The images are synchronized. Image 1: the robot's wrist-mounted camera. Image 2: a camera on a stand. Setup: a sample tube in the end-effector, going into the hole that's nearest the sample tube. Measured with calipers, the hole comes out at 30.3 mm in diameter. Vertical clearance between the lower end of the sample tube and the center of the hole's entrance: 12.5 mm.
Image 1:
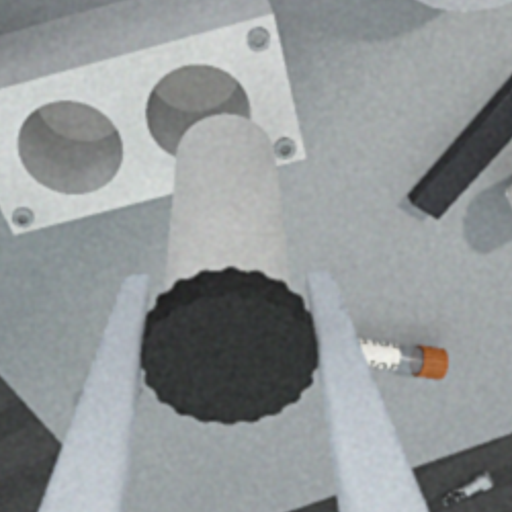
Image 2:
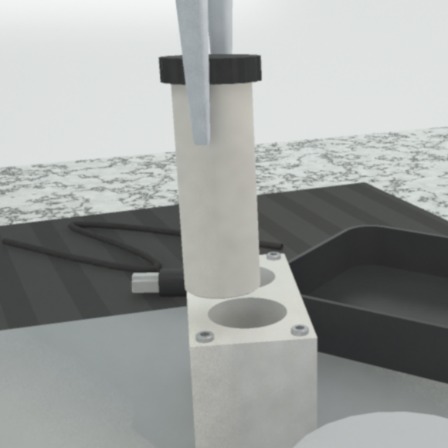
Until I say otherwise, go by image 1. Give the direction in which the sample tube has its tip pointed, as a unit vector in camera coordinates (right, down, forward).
[-0.03, -0.59, 0.80]
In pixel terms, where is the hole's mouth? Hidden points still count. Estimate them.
[198, 115]
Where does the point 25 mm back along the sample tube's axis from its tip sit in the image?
[226, 204]
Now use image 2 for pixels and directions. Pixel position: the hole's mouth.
[247, 312]
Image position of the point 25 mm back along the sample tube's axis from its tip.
[219, 222]
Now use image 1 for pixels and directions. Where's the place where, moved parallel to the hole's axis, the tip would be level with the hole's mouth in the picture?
[223, 138]
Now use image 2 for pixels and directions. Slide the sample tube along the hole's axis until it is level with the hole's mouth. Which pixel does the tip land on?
[224, 318]
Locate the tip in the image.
[223, 288]
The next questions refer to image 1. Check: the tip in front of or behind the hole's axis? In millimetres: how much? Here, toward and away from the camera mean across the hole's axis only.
8 mm behind
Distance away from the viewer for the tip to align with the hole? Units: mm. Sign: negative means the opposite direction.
-8
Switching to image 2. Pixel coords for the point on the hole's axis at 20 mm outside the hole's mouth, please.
[246, 263]
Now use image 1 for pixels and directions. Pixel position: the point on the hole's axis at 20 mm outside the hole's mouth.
[201, 145]
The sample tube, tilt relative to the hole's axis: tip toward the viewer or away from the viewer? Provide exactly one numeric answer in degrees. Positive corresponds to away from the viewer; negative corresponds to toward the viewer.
-1.1
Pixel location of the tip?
[225, 157]
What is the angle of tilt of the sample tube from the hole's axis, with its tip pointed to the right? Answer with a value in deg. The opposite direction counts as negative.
+3.3
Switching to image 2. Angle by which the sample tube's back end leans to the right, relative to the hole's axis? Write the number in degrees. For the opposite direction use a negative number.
-0.7
